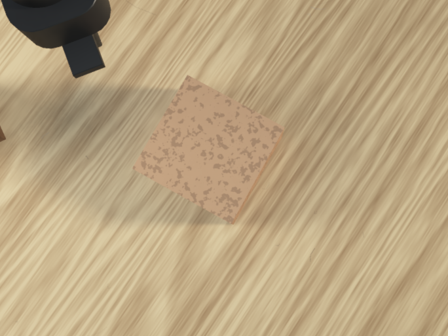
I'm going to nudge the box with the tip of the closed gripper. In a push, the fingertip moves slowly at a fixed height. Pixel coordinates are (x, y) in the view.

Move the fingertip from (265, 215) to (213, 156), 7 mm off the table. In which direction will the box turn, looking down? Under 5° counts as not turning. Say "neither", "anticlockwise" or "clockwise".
neither
